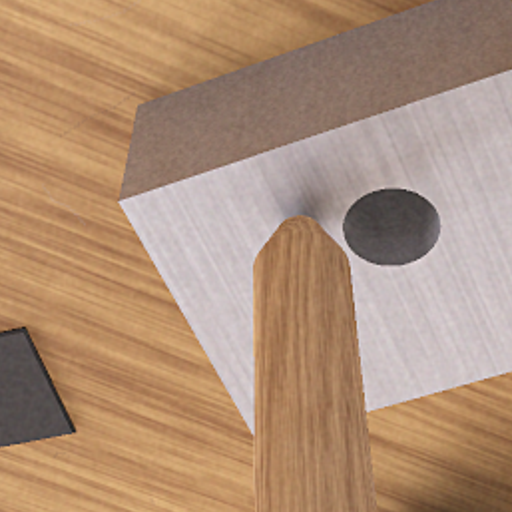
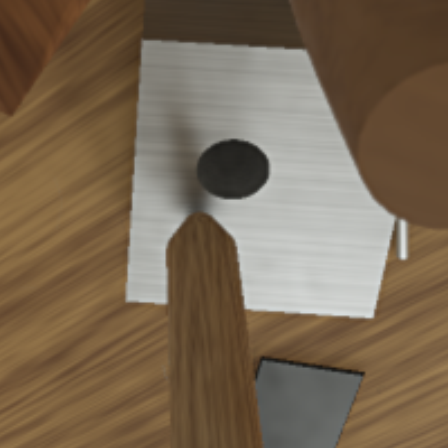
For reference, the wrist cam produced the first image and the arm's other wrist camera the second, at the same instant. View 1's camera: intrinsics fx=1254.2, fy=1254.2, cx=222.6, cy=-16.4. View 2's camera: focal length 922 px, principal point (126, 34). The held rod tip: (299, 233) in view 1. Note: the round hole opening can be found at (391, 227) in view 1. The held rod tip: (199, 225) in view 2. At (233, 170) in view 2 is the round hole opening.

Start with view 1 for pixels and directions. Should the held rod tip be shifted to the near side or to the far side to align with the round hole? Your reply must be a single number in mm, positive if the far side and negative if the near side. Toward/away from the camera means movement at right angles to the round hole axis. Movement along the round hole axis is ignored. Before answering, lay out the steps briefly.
View 1: tip at (299, 233), round hole at (391, 227)
View 2: tip at (199, 225), round hole at (233, 170)
Let g be the gap along the axis, d the offset away from view 1's camera, and s the offset to the right in view 1
s ≈ -12.9 mm
In view 1 it looks -0.5 mm out along the axis: 0.62 g + 0.78 d + 0.05 s = -0.5
In view 2 it looks -7.4 mm across the axis (right is positive): 0.88 d + 0.48 s = -7.4
Solving: g = 2.0 mm, d = -1.4 mm
Answer: 1.4
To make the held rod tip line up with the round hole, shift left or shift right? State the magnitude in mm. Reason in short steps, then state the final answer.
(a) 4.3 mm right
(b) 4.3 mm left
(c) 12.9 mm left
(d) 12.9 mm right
Tip at (299, 233), round hole at (391, 227)
Gap along the axis ≈ 1.9 mm
Pushed straight in, it lands at (299, 224)
Its miss has a component of 92.0 px left
Scale that way ≈ 7.12 px/mm
Offset = 92.0 / 7.12 = 12.9 mm
Answer: d
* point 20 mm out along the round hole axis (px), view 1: (403, 327)
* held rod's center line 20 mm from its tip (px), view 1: (305, 334)
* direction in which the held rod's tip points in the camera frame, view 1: [0.02, -0.46, 0.89]
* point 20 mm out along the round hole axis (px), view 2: (240, 239)
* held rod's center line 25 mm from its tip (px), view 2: (206, 318)
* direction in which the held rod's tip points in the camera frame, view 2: [0.02, -0.43, 0.90]
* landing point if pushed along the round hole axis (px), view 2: (199, 218)
